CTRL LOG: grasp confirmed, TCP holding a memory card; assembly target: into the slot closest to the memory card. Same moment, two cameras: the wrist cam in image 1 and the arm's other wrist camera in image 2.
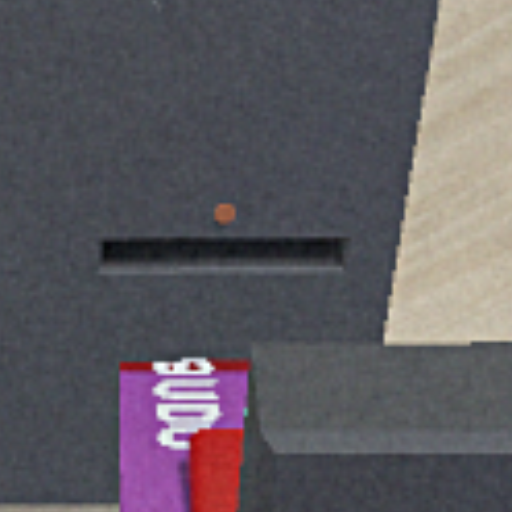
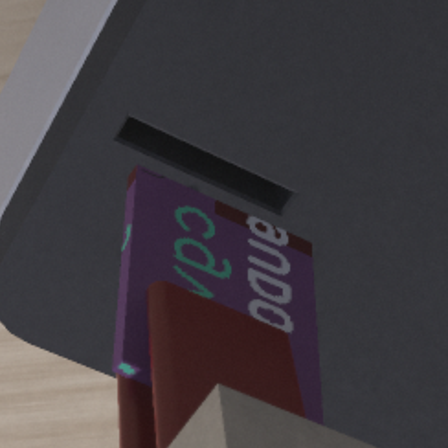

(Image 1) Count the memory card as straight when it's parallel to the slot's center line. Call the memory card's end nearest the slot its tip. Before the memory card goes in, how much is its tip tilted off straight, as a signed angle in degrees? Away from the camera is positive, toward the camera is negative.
+9°

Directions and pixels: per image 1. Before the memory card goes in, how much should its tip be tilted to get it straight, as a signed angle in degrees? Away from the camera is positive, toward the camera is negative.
-9°

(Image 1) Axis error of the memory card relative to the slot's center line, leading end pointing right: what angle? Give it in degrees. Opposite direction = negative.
-2

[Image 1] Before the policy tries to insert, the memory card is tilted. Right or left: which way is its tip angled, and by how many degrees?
Left, 2 degrees

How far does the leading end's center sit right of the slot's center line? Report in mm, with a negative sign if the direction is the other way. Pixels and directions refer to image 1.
1

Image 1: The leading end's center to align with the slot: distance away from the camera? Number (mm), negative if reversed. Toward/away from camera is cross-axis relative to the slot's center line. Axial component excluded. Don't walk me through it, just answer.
-3

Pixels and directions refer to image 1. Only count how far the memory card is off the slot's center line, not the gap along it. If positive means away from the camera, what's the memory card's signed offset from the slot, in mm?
+3 mm
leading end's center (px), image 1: [242, 369]
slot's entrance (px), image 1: [221, 255]
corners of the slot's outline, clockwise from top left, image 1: [101, 242], [345, 240], [341, 268], [100, 270]
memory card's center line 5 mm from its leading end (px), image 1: [246, 392]
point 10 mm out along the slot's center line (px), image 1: [226, 306]
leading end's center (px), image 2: [221, 209]
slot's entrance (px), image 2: [207, 166]
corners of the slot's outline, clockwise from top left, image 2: [129, 117], [294, 194], [280, 212], [117, 138]
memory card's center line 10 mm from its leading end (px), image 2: [220, 265]
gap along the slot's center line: 16 mm
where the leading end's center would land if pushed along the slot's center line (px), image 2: [209, 142]
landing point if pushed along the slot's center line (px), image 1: [233, 282]
